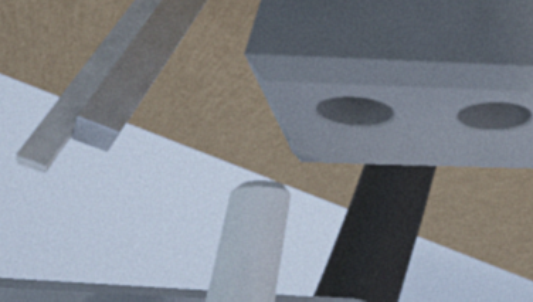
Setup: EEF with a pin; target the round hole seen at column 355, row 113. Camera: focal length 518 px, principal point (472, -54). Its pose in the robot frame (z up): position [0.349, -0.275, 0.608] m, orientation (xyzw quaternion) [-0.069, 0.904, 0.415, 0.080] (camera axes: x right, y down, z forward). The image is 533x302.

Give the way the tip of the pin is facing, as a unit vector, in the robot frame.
[0.25, -0.03, -0.97]

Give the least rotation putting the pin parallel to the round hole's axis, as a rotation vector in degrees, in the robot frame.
[1, 3, 0]

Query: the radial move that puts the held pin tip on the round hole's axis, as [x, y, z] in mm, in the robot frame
[-13.0, -12.0, -2.7]

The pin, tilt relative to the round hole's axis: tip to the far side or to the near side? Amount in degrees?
Near side, 1°

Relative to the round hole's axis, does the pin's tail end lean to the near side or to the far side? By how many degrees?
Far side, 1°

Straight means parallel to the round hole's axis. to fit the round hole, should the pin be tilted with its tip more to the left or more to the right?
right

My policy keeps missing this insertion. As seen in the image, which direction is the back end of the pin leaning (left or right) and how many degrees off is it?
Right, 3 degrees

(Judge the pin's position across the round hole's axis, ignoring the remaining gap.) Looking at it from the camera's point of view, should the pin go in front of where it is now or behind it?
front

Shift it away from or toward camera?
Toward
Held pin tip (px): (262, 185)
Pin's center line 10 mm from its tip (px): (246, 270)
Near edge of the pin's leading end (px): (262, 180)
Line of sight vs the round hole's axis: 68°
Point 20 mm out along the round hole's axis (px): (328, 300)
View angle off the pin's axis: 76°
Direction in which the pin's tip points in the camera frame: [-0.05, -0.78, 0.62]
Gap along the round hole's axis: 5.7 mm
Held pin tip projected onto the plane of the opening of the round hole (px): (272, 144)
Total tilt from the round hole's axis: 3°
